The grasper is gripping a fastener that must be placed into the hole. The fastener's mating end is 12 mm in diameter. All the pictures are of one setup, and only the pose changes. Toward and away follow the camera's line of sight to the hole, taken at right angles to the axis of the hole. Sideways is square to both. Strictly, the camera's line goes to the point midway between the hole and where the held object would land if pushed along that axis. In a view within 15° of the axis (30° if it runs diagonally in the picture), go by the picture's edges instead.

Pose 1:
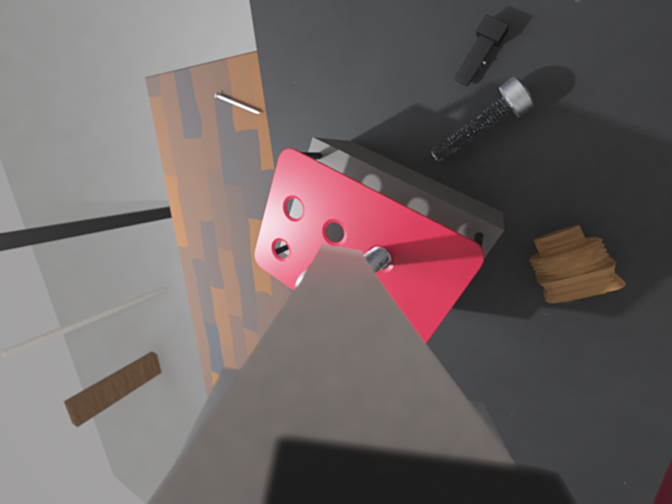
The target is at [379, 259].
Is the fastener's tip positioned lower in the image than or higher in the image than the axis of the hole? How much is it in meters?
0.0016 m higher
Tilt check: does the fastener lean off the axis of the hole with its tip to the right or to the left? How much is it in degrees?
2° right
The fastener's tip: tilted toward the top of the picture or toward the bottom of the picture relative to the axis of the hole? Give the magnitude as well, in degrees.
3° down
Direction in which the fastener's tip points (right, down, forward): [0.50, -0.23, 0.83]

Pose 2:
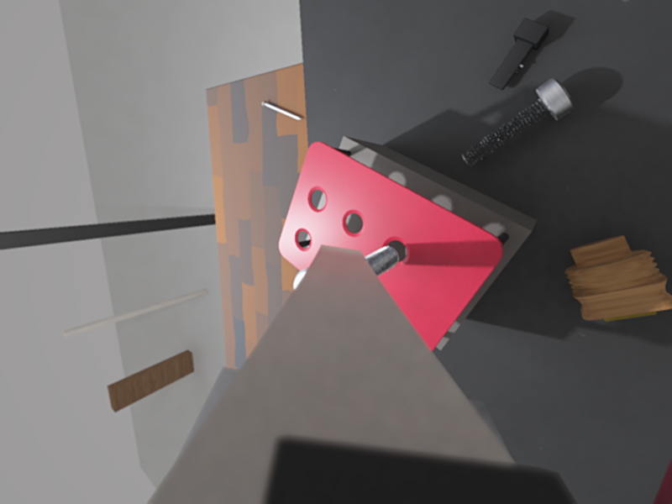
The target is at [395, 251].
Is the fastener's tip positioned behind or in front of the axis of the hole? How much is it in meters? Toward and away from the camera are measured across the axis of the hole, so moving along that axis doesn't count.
0.0017 m behind
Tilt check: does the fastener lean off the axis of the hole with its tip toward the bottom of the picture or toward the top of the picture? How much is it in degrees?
2° up
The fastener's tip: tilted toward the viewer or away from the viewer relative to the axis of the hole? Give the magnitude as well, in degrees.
2° toward
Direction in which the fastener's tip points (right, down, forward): [0.60, -0.23, 0.77]

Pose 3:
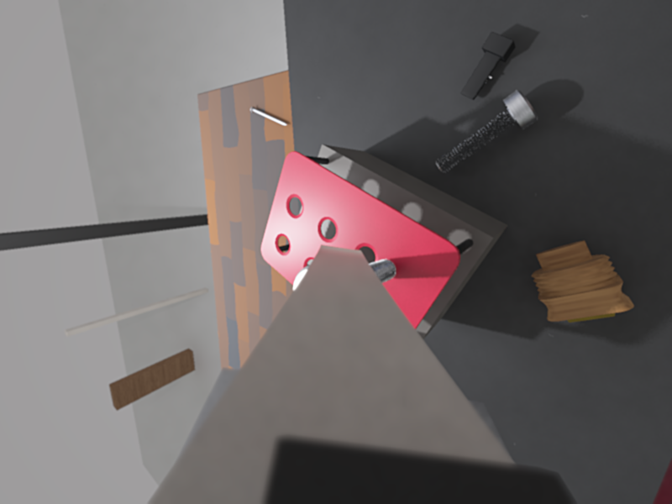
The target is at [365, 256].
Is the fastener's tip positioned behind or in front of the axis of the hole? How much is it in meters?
0.0108 m in front
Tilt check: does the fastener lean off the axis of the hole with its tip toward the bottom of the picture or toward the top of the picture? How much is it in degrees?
4° down
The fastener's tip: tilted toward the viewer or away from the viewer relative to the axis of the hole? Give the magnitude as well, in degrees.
3° away
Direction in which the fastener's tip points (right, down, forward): [0.58, -0.11, 0.81]

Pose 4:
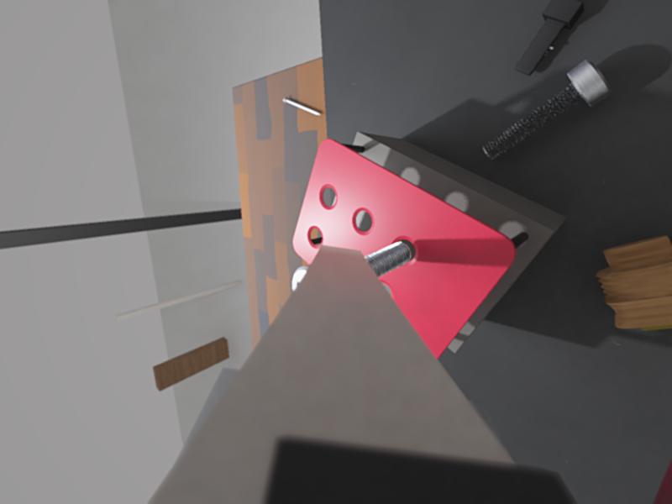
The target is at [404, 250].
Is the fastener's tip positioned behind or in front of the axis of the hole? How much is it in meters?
0.0018 m in front
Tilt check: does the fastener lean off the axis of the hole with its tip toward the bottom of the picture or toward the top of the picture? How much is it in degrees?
2° up
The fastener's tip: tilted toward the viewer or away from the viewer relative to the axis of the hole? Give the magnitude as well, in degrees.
5° toward
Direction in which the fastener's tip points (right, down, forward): [0.72, -0.26, 0.65]

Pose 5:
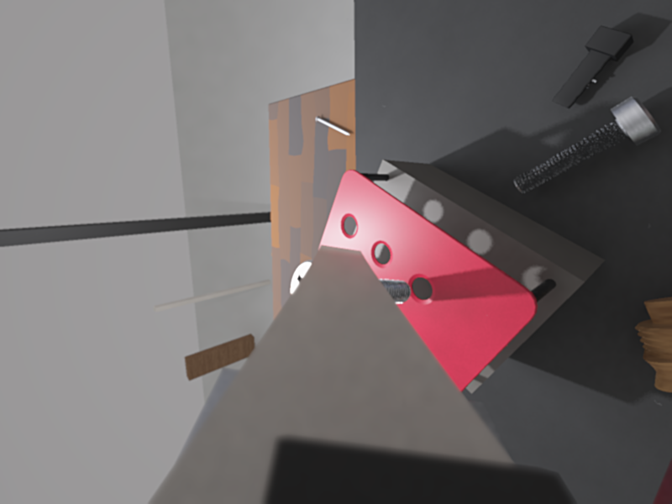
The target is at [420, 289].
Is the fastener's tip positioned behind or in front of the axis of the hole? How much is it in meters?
0.0056 m behind
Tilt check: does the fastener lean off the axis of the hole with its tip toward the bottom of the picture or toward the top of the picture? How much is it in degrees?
13° down
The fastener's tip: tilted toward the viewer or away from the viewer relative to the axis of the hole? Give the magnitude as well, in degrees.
7° away
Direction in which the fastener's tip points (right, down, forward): [0.74, 0.11, 0.66]

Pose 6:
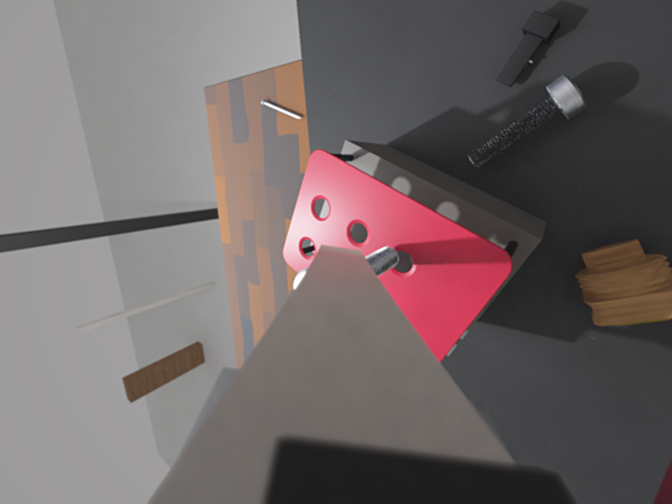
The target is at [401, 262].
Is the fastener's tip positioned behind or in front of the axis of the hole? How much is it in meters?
0.0024 m behind
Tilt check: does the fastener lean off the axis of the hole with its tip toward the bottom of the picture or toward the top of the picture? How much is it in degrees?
0°
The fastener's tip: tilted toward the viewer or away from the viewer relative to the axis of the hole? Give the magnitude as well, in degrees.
0°
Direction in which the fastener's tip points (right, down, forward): [0.60, -0.23, 0.77]
